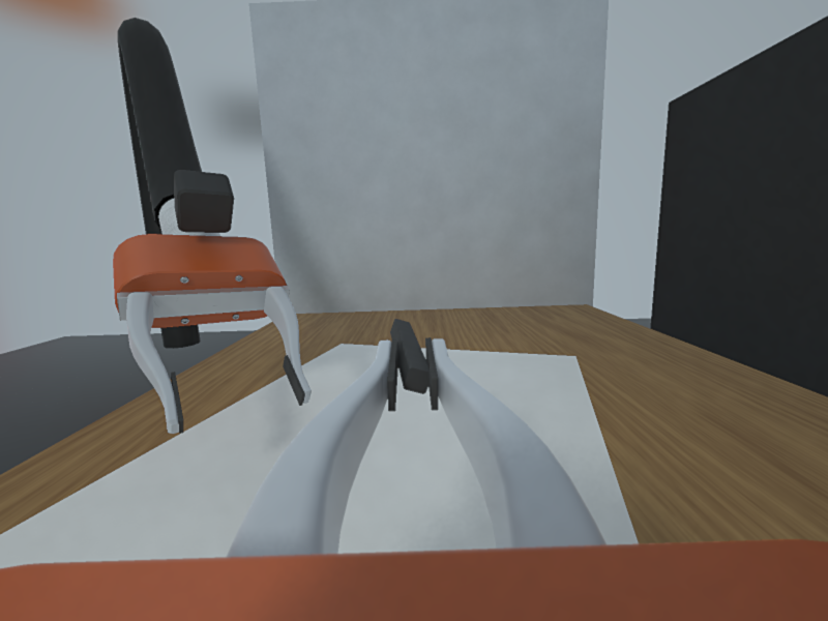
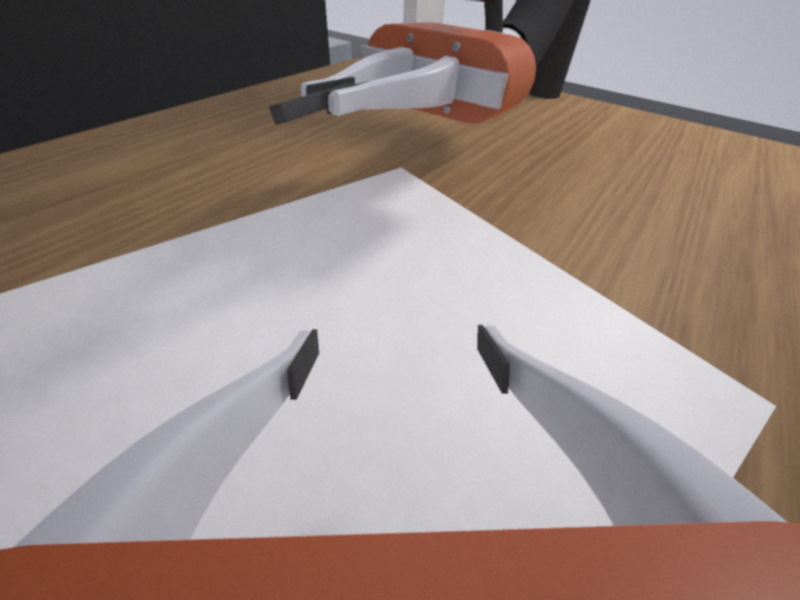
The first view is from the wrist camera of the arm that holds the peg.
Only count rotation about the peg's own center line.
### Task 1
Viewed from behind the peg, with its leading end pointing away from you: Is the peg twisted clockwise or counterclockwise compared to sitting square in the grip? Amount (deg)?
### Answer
clockwise, 20 degrees

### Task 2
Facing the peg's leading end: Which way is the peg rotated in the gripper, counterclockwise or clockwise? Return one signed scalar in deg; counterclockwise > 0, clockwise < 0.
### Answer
20

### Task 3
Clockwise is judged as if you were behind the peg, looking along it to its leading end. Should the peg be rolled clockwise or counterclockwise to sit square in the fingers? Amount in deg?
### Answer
counterclockwise, 20 degrees

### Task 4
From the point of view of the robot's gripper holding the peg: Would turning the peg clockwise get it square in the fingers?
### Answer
no
